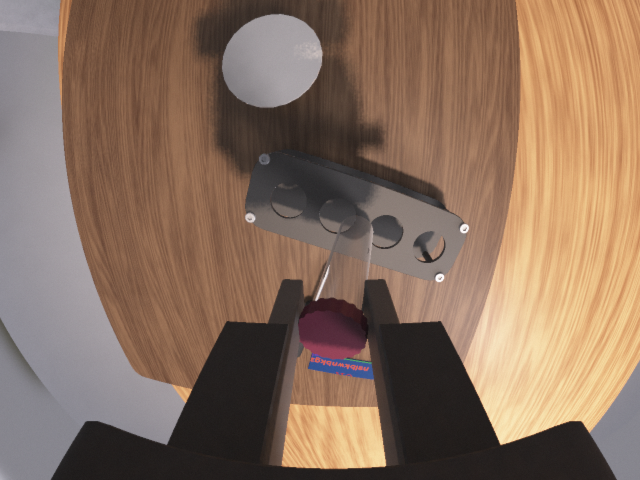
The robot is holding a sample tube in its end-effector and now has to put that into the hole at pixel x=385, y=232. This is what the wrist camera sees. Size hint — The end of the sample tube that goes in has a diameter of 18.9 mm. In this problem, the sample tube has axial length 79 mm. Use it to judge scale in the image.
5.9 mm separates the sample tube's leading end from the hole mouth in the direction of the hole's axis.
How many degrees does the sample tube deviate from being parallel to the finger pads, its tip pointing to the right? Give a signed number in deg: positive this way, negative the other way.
10
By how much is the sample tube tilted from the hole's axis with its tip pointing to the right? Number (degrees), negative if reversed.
10
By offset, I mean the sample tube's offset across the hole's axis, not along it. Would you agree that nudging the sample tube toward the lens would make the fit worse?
Yes
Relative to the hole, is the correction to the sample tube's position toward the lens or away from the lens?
Away from the lens
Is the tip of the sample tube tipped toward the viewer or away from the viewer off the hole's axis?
Toward
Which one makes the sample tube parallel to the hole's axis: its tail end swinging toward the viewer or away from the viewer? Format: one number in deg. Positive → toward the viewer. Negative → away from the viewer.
4
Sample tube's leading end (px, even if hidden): (356, 230)
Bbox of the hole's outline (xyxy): [367, 214, 403, 249]
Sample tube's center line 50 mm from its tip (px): (343, 284)
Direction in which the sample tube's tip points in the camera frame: [0.17, -0.49, 0.85]
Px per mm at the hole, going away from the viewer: 1.6
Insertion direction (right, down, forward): [0.03, -0.40, 0.92]
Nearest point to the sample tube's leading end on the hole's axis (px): (387, 235)
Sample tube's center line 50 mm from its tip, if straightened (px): (361, 273)
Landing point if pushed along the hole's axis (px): (356, 227)
